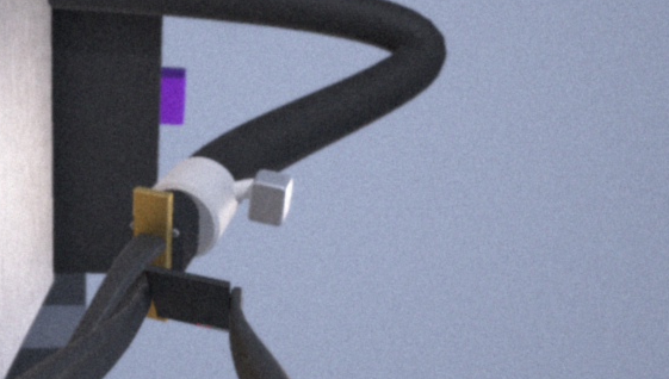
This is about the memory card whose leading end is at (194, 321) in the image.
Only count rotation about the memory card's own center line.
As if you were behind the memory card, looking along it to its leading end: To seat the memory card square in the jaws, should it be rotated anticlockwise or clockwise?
anticlockwise

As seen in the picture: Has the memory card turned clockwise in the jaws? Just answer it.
yes

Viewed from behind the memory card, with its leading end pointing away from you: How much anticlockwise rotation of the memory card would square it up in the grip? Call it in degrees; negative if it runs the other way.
+11

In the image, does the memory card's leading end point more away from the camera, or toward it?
away
